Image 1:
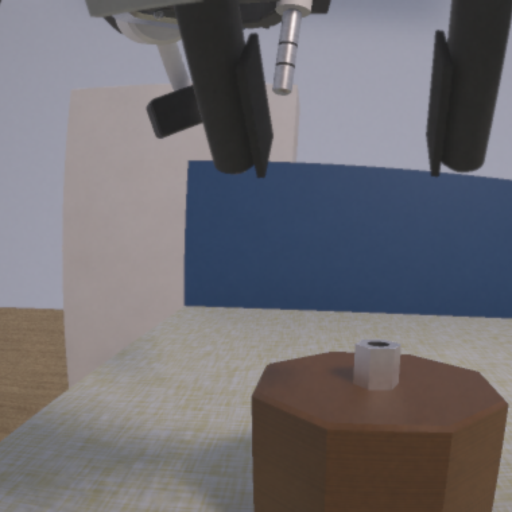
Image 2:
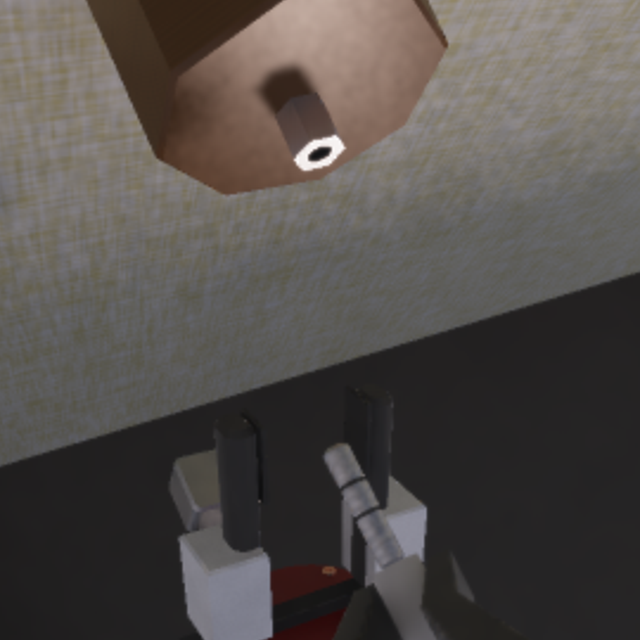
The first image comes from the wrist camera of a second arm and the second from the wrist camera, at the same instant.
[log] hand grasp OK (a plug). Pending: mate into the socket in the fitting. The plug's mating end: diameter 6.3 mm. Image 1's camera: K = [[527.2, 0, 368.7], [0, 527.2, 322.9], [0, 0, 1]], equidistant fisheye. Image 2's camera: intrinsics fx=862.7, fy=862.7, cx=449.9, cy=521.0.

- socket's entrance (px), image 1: (378, 344)
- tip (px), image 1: (281, 93)
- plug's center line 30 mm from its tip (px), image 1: (293, 11)
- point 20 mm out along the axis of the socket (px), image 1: (382, 279)
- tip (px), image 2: (334, 447)
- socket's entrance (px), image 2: (319, 153)
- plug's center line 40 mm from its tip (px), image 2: (414, 604)
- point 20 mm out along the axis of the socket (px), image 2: (350, 221)
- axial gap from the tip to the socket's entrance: 78.0 mm
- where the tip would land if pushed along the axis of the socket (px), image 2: (199, 145)
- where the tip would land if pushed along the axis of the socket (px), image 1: (270, 331)
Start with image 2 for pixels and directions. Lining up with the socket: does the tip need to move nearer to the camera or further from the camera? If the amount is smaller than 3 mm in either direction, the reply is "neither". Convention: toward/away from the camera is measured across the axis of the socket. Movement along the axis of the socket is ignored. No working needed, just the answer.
further
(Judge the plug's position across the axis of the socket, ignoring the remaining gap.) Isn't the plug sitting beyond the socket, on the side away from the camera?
No
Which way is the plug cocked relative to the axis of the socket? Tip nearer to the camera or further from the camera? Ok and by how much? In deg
further, 0.7 degrees
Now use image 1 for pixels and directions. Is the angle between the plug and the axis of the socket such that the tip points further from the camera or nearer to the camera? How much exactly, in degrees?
nearer, 1.9 degrees
